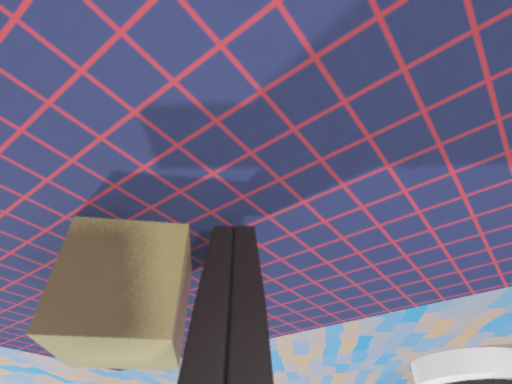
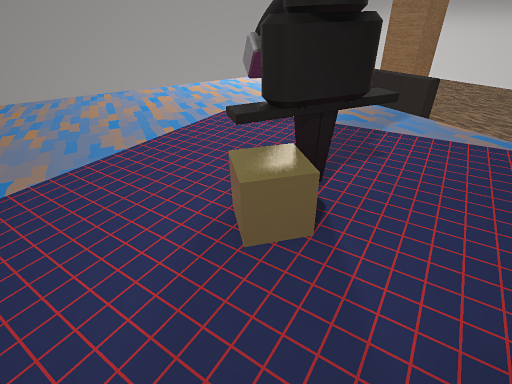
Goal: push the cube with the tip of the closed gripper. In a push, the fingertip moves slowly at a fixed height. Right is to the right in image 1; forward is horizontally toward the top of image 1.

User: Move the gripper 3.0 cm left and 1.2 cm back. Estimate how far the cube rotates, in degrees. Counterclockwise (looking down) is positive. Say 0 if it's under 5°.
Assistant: 20
